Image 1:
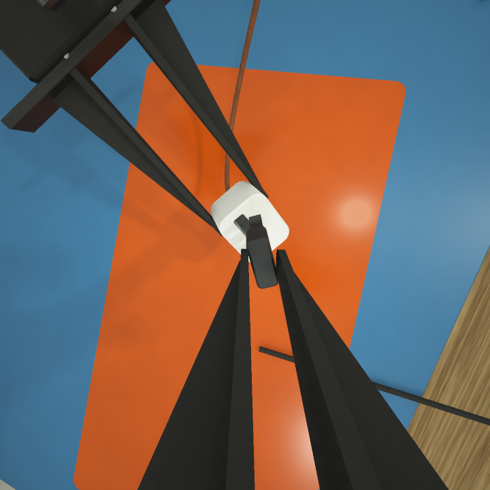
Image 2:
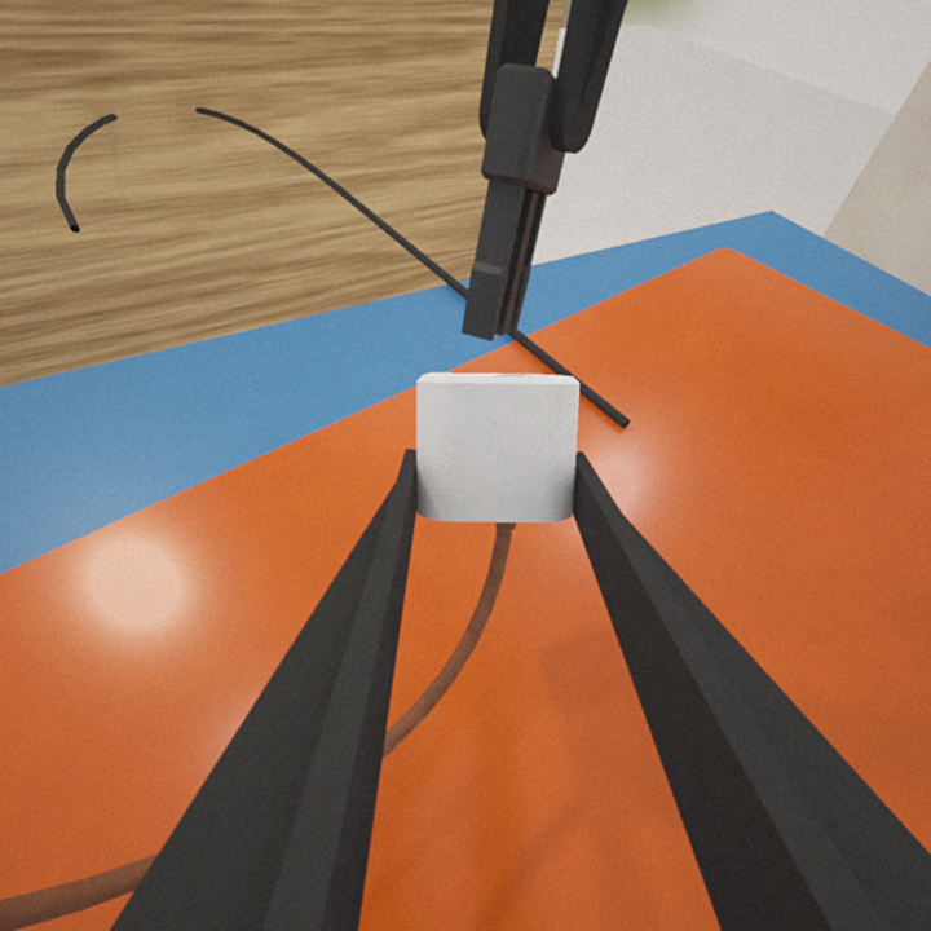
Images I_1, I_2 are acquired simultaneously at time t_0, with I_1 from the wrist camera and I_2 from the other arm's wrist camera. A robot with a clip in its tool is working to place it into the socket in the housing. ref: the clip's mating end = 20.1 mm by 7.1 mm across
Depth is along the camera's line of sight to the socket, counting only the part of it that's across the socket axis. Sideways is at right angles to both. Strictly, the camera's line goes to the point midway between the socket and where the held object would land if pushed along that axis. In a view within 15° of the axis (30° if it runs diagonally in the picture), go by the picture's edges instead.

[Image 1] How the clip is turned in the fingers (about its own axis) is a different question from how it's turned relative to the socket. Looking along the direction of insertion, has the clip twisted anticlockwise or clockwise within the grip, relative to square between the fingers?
anticlockwise

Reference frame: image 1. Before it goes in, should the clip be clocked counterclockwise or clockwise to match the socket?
counterclockwise

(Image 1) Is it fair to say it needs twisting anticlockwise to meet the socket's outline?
Yes

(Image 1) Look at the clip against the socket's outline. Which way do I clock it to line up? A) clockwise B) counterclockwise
B

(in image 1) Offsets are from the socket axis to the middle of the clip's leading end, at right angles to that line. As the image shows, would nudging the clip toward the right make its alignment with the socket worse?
Yes

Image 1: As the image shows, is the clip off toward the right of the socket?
Yes

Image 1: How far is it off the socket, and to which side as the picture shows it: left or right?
4.9 mm to the right

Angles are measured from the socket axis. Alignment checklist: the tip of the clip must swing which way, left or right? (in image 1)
left

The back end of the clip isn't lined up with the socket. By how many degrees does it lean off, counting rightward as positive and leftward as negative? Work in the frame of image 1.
-10°

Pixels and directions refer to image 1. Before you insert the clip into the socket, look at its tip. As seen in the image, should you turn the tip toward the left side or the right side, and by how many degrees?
The left side, 10 degrees

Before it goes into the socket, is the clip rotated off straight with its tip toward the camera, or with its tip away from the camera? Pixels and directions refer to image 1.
It's rotated with its tip away from the camera.

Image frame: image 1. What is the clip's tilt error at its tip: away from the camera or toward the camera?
The tip is off by 15° away from the camera.

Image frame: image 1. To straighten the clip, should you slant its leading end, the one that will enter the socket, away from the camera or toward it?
toward
